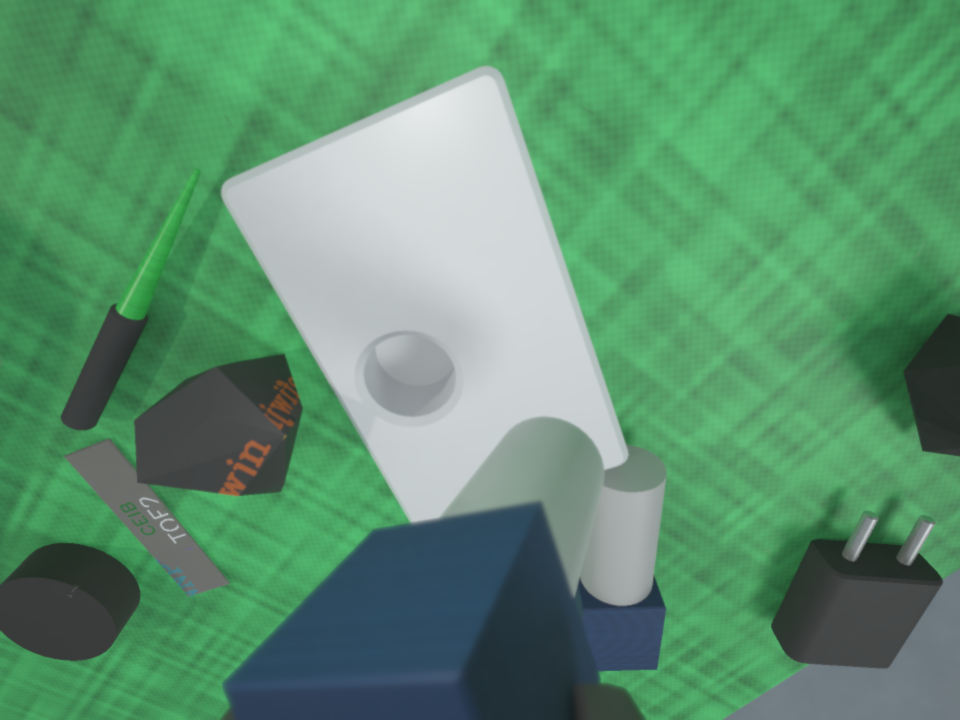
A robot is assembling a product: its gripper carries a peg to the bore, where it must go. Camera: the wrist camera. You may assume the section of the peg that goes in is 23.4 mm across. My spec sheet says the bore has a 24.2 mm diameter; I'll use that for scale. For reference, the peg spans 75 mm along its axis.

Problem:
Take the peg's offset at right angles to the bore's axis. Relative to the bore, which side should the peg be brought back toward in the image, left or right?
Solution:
Left
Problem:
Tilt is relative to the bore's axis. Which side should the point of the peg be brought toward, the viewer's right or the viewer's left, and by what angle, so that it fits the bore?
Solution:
The viewer's left, 19°
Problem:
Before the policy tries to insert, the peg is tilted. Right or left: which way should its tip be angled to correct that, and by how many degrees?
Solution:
Left, 19 degrees
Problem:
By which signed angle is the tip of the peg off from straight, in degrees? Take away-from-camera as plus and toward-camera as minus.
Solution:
+12°
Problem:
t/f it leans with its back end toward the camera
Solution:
true
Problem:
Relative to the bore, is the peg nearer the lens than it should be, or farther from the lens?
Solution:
Farther
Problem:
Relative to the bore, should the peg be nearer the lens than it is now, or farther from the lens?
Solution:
Nearer
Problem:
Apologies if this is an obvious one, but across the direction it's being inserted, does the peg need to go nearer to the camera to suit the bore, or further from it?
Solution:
nearer
